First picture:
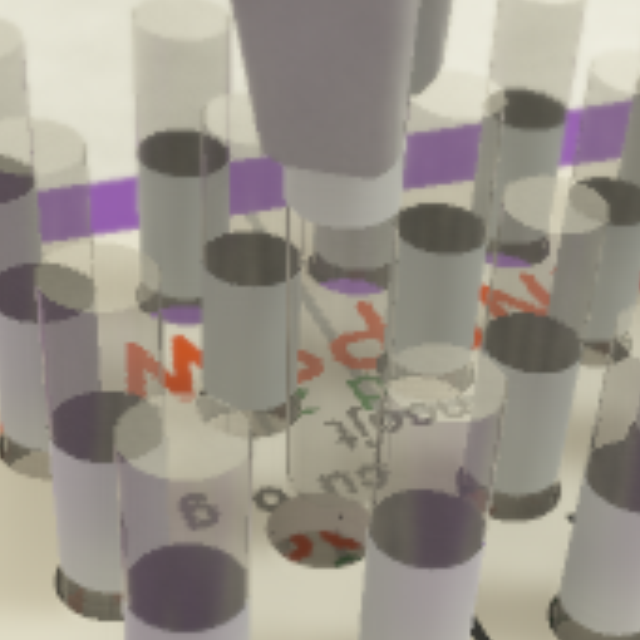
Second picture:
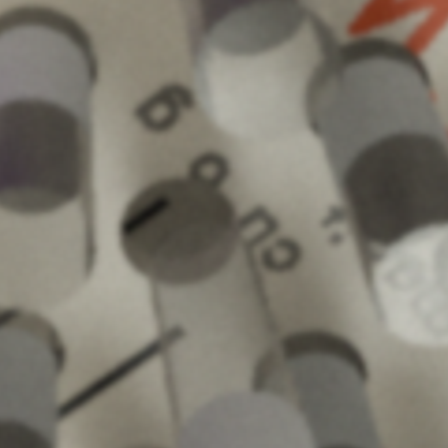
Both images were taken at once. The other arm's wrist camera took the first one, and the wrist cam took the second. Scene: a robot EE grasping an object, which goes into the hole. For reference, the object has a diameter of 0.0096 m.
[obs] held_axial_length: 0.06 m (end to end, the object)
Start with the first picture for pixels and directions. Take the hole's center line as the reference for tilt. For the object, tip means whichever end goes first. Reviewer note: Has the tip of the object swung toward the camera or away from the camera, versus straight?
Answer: The tip has swung 2° toward the camera.
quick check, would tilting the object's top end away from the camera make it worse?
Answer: yes
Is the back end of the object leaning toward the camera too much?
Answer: No
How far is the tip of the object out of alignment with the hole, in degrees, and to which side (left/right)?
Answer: 2 degrees, right
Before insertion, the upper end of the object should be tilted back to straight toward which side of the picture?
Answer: Right
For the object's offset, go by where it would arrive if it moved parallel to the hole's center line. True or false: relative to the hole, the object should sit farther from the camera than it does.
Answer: False
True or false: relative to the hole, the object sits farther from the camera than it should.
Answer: True
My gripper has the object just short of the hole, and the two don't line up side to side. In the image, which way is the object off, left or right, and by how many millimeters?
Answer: Right, 1.1 mm
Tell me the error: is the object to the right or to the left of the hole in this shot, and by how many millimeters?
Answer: To the right, 1.1 millimeters
